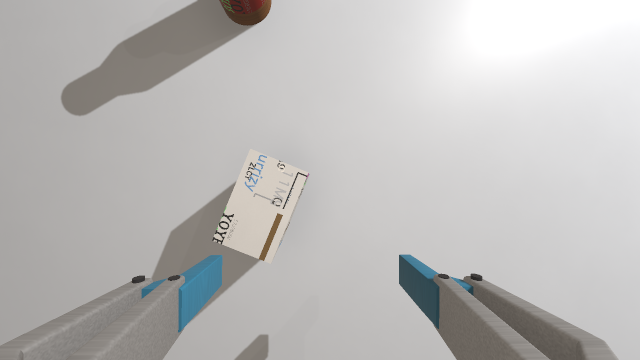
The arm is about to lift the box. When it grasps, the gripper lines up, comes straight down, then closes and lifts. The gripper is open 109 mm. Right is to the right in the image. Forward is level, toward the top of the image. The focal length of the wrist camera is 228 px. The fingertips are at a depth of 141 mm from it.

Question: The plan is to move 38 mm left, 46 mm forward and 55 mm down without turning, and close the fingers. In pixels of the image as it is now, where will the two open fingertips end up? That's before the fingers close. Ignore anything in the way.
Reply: [202, 190] and [330, 191]

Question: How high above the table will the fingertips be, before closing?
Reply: 20 mm

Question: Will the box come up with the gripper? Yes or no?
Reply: Yes

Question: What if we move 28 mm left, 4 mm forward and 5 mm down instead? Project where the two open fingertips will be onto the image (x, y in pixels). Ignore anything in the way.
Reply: [180, 261] and [353, 261]

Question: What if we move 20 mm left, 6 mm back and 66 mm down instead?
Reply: [229, 247] and [350, 247]

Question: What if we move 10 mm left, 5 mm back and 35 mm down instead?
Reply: [227, 258] and [369, 258]

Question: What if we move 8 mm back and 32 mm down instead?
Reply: [238, 264] and [383, 264]

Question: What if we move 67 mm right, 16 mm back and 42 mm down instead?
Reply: [326, 268] and [459, 267]

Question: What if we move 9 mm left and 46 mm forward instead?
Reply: [207, 194] and [384, 195]

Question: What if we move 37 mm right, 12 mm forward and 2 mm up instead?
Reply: [282, 251] and [459, 250]
